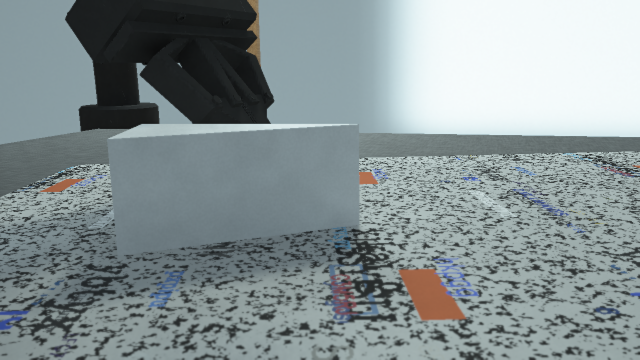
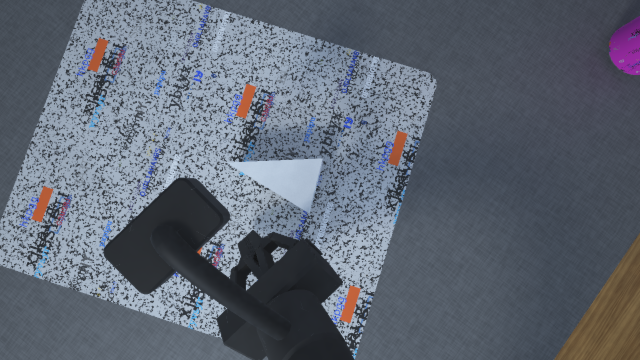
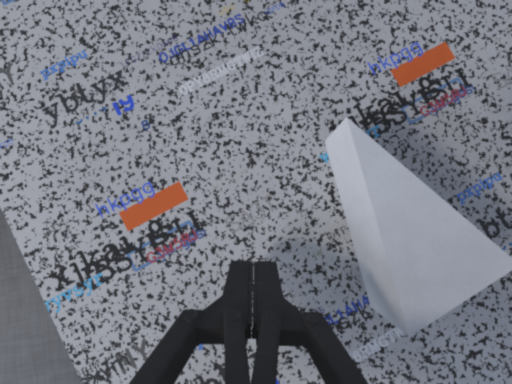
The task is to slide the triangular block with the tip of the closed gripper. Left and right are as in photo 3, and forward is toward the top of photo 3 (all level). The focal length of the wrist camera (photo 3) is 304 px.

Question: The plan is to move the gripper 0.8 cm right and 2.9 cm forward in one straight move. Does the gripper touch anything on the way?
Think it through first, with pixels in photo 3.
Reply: Path of the gripper's tip: (253, 268) to (270, 203)
Height above the table: 1.8 cm to 1.8 cm
Nothing is in the way.
Answer: No
